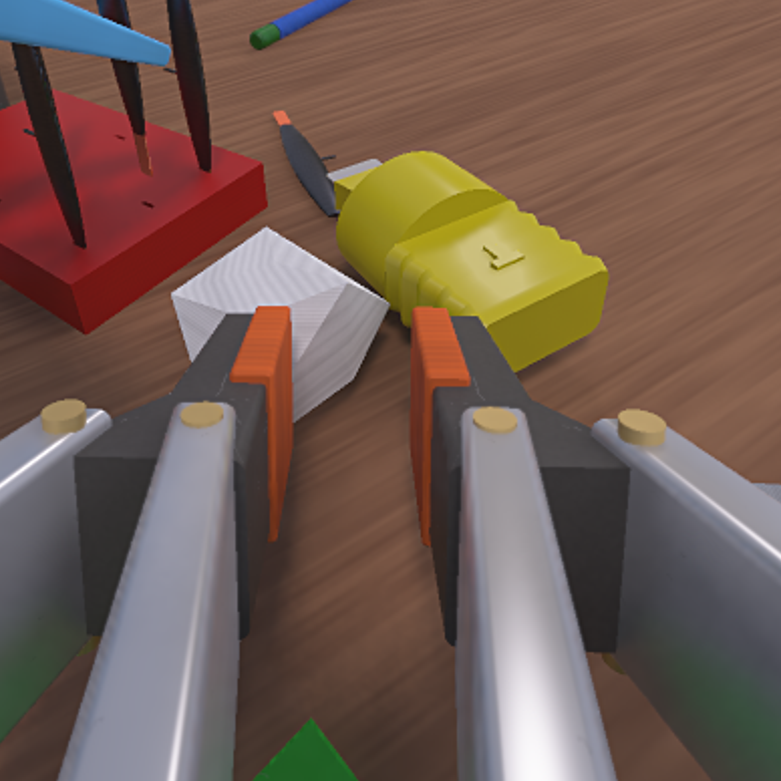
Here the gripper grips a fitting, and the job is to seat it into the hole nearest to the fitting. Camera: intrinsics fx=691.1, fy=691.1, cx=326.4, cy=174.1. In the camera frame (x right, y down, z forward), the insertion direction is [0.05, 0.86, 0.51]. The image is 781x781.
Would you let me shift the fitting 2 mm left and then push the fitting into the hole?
Yes. It's already straight, so go ahead.
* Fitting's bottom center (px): (148, 174)
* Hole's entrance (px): (148, 204)
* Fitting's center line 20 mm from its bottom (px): (132, 102)
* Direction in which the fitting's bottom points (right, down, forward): [0.05, 0.86, 0.51]
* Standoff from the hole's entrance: 9 mm
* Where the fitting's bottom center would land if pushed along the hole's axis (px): (154, 202)
